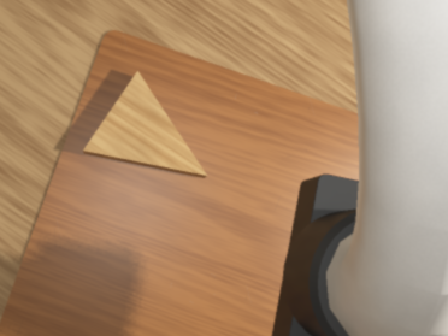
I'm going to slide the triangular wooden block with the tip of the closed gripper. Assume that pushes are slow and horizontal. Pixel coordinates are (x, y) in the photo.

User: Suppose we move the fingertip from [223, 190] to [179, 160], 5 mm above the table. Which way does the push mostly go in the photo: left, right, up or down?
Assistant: left

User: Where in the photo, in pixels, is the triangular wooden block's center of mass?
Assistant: [142, 134]

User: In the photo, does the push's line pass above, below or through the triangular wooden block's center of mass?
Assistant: Through it

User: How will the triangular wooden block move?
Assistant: It slides along with almost no turn.
